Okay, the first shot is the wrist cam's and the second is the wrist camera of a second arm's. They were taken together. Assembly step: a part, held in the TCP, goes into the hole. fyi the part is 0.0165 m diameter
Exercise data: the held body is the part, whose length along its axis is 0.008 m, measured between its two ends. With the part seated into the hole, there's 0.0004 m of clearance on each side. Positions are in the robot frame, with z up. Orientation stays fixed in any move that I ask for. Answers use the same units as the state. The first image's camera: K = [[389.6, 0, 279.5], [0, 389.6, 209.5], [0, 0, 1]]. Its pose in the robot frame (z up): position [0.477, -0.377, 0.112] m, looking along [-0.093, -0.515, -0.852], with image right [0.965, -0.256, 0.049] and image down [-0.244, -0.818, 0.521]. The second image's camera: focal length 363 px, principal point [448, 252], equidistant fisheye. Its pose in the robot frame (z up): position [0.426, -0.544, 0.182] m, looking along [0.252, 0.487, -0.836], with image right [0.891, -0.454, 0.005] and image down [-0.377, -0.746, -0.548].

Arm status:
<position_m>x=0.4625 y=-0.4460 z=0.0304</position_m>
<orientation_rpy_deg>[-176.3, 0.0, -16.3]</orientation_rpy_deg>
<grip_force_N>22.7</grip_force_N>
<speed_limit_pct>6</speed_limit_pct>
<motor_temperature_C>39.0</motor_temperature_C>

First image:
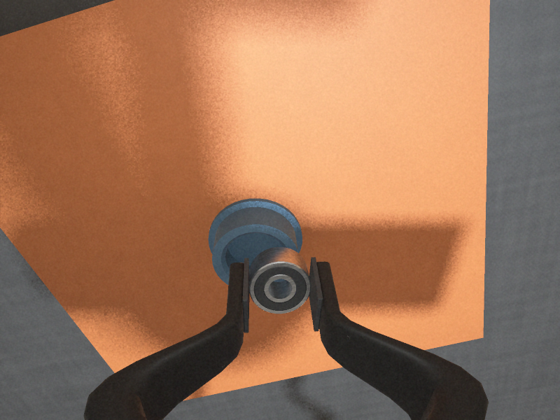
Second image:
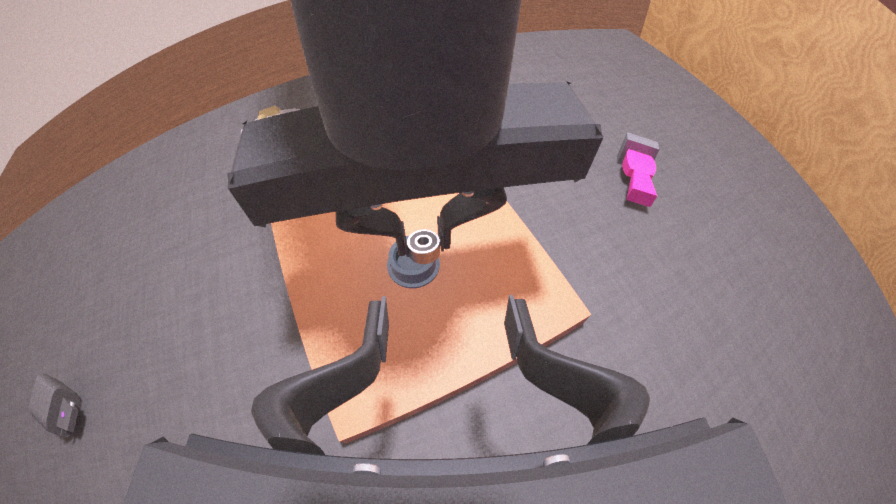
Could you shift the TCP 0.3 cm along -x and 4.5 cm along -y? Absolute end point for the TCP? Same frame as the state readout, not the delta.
x=0.4595 y=-0.4910 z=0.0304
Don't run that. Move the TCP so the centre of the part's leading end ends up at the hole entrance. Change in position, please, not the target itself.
x=-0.0057 y=0.0036 z=-0.0033
